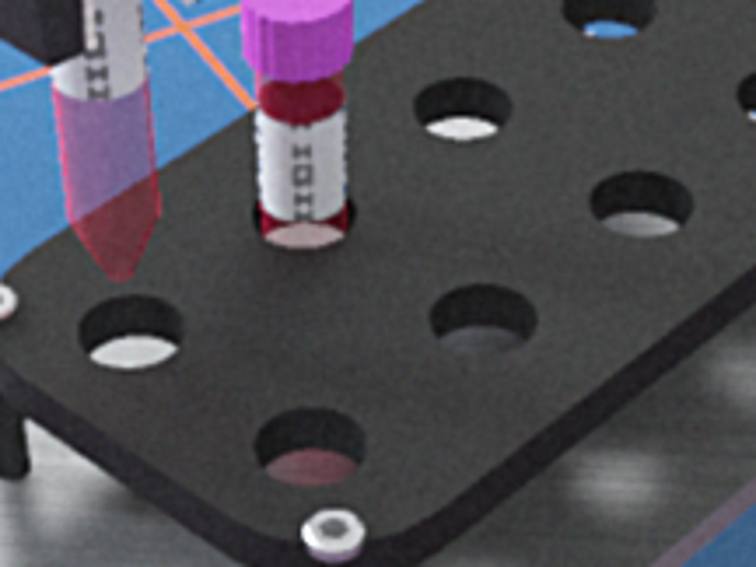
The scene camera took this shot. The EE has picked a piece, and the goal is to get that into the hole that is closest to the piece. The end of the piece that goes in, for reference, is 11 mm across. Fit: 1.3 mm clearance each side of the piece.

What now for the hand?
It's lined up and straight, so push it straight in.
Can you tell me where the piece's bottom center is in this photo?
(120, 275)
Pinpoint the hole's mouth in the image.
(131, 330)
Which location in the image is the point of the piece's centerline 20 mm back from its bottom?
(107, 145)
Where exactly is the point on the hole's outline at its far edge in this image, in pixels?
(127, 295)
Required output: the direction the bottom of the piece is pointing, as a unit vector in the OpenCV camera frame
[0.04, 0.70, 0.71]
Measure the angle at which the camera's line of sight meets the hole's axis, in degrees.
49°
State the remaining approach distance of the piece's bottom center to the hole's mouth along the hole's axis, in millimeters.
8.3 mm
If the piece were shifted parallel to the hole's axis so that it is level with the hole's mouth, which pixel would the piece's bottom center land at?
(125, 326)
